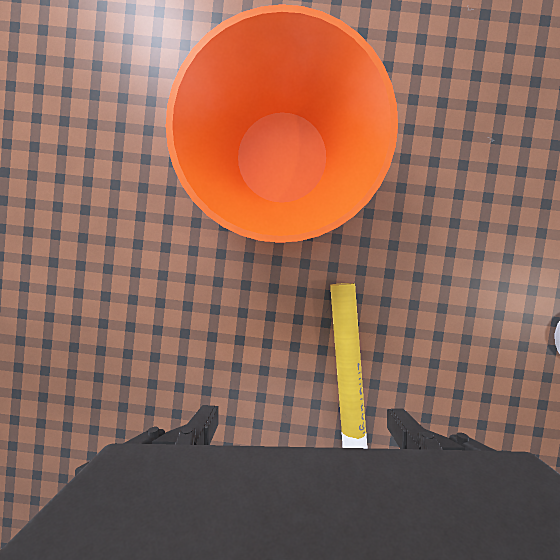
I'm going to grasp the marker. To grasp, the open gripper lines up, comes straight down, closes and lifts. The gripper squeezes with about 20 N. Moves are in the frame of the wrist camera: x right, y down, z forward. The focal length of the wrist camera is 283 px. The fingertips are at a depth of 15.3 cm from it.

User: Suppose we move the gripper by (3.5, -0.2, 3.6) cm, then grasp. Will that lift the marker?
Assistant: Yes.

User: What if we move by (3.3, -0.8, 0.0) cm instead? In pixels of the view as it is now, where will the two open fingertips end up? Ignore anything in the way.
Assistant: (278, 401) and (447, 403)

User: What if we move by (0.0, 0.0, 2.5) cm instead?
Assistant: (227, 396) and (371, 398)
